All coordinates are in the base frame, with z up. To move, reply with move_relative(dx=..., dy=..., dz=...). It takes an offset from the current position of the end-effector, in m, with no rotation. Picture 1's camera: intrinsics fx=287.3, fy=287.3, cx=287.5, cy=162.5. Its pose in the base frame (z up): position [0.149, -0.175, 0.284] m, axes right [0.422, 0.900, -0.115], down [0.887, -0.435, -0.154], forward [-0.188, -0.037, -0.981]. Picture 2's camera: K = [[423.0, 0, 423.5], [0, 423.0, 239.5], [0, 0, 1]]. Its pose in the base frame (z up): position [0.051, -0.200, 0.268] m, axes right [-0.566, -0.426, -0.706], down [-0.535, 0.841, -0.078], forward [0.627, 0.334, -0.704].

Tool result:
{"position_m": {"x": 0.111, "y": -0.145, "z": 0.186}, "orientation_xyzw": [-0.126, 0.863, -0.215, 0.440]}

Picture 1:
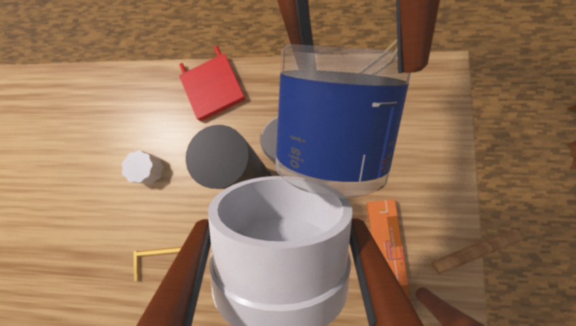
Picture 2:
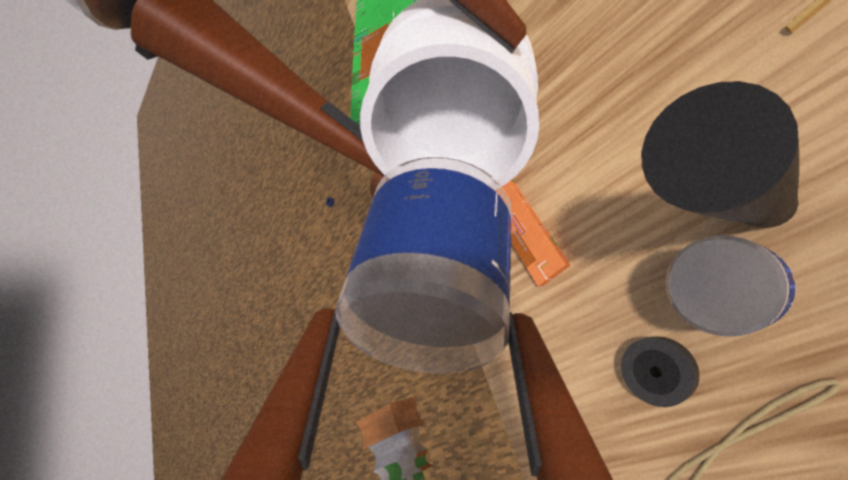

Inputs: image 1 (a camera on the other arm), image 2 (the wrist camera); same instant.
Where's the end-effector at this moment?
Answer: {"x": 0.111, "y": -0.145, "z": 0.186}

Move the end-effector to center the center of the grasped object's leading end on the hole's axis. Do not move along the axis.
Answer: move_relative(dx=-0.002, dy=-0.019, dz=0.013)

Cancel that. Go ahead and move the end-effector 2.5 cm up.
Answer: move_relative(dx=0.000, dy=0.000, dz=0.025)
